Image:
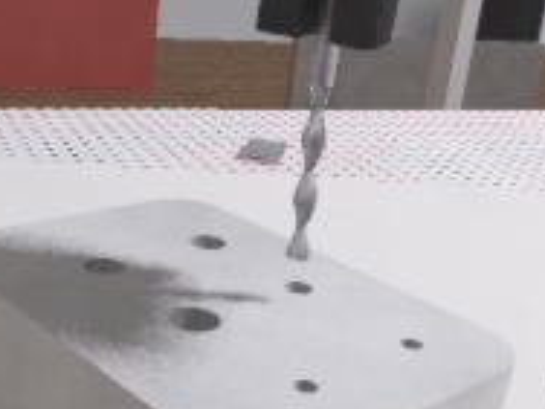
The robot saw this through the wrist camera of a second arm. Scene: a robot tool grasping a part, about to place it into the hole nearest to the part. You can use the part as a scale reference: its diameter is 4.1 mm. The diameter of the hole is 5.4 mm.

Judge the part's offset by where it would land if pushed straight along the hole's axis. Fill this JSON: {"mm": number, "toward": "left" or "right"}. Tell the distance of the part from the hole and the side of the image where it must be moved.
{"mm": 1.1, "toward": "right"}
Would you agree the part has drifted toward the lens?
Yes
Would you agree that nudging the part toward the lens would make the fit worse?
Yes
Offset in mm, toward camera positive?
6.3 mm
